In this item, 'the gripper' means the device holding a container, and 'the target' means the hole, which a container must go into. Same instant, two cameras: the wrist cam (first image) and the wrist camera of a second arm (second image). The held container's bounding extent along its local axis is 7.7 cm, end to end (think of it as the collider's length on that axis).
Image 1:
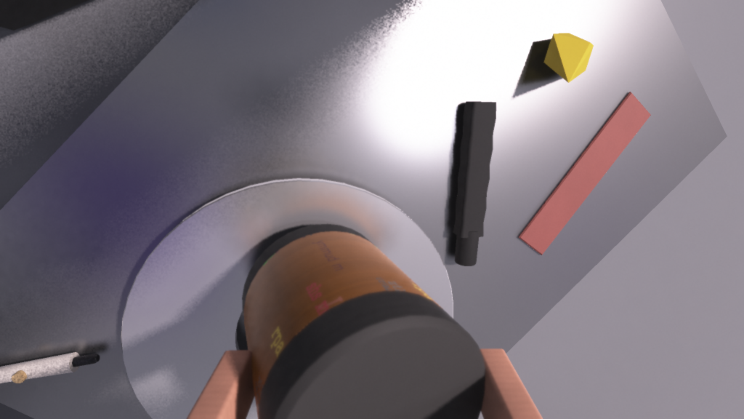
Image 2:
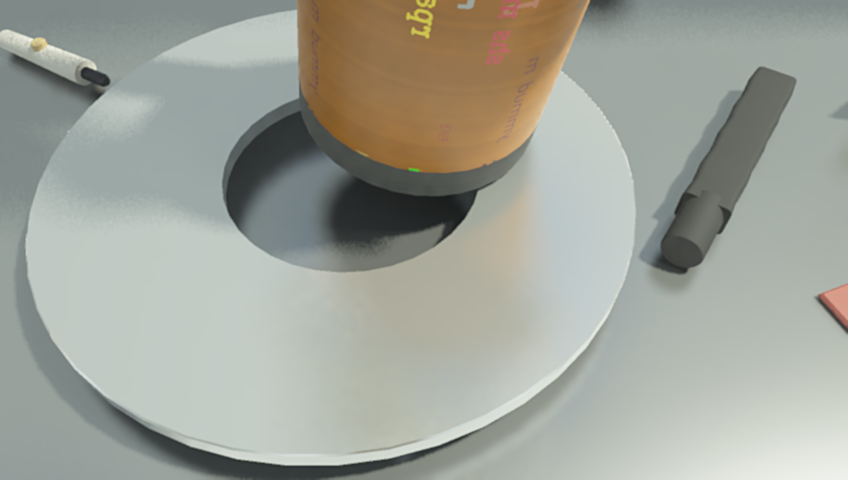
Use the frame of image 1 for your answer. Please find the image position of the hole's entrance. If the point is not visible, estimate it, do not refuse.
(309, 334)
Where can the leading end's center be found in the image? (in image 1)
(317, 290)
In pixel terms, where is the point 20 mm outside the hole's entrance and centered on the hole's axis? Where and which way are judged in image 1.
(312, 362)
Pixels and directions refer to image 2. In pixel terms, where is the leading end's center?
(418, 104)
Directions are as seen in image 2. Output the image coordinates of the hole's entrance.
(352, 169)
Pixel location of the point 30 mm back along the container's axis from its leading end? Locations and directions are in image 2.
(434, 17)
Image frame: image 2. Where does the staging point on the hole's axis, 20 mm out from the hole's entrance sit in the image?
(346, 110)
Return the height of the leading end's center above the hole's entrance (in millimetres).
6 mm
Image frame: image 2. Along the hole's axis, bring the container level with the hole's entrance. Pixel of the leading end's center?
(418, 120)
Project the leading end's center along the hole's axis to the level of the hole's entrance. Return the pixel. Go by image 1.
(316, 285)
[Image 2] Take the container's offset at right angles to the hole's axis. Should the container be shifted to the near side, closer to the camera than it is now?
Yes
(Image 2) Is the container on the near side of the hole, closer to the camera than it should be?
No
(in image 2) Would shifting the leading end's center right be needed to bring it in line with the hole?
no
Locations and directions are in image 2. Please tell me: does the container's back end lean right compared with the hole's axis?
yes
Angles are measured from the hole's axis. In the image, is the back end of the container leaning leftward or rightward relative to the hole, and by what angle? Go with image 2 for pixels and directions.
Rightward, 7°
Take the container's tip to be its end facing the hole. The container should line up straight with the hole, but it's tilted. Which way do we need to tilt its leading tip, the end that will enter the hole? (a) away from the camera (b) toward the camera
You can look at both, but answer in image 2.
b
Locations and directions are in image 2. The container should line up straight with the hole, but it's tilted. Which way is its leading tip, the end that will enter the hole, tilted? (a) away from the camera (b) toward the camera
a
